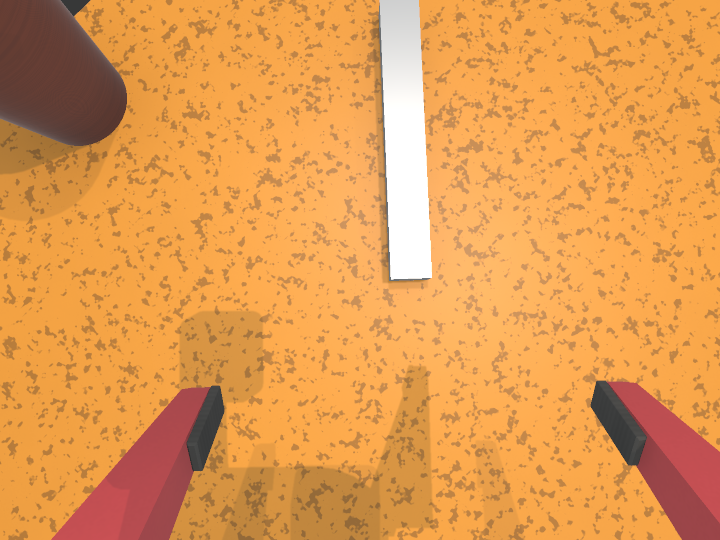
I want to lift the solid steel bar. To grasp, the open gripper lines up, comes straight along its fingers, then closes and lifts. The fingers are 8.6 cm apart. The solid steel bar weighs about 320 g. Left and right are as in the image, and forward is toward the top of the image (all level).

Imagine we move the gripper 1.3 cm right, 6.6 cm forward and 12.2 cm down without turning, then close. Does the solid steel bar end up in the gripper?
Yes

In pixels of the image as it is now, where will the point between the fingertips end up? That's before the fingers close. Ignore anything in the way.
[409, 215]

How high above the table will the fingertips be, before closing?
0.8 cm

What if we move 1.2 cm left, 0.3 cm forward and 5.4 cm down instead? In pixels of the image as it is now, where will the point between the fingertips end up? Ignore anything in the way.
[359, 358]

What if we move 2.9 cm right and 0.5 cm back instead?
[530, 418]
